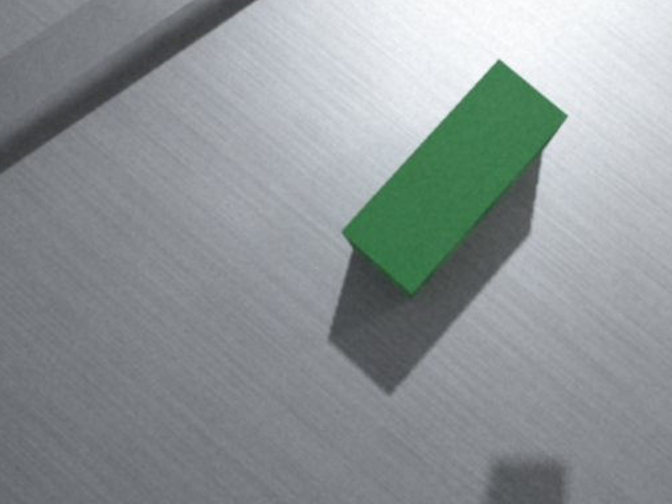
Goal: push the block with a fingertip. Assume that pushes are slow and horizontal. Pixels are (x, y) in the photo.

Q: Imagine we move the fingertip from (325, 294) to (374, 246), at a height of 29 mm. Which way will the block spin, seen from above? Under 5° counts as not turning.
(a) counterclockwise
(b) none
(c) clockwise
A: b
